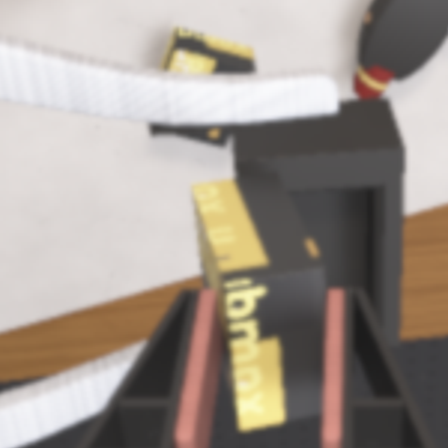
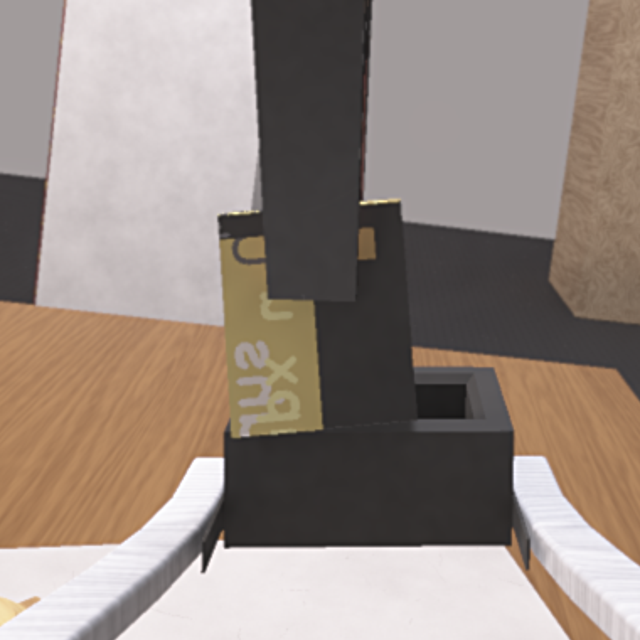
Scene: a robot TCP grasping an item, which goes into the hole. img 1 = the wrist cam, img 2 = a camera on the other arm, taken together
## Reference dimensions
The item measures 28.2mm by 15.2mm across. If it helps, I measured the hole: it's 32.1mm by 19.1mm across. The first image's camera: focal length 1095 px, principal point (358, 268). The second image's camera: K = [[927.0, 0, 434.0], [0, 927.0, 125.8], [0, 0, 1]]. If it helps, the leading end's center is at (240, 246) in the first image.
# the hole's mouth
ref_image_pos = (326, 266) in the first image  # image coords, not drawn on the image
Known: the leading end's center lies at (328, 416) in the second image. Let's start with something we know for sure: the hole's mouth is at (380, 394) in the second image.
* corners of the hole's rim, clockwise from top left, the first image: (271, 200), (376, 192), (375, 326), (279, 335)
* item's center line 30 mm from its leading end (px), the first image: (276, 338)
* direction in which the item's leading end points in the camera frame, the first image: [-0.28, -0.51, 0.82]
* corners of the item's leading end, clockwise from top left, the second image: (247, 412), (415, 397), (417, 420), (231, 437)
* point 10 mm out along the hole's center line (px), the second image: (381, 339)
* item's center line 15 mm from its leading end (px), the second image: (322, 321)
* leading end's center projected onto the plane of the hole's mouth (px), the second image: (328, 431)
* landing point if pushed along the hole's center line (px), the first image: (239, 238)

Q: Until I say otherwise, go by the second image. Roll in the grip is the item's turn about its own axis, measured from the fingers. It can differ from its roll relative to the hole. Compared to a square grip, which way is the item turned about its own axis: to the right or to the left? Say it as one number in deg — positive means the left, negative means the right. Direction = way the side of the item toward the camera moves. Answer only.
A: -1

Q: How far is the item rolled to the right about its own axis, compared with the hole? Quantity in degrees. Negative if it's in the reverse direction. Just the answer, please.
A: 0

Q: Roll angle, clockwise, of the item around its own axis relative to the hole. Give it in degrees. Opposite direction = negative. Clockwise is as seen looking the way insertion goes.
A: 0

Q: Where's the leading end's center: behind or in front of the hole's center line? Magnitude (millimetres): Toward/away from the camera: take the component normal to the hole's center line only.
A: in front, 15.5 mm

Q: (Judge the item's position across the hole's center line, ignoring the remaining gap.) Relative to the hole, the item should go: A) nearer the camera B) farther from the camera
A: B

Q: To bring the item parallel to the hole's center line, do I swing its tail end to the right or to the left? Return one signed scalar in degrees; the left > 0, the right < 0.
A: -5

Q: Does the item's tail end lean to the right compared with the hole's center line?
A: no

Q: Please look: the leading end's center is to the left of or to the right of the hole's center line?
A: left

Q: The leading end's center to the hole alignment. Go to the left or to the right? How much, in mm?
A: right, 8.7 mm

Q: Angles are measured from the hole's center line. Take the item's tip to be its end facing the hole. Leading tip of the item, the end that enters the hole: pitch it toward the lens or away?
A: Away

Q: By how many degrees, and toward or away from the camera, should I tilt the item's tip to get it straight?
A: 8 degrees, away from the camera.

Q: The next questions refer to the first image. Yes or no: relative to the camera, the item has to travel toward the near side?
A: No
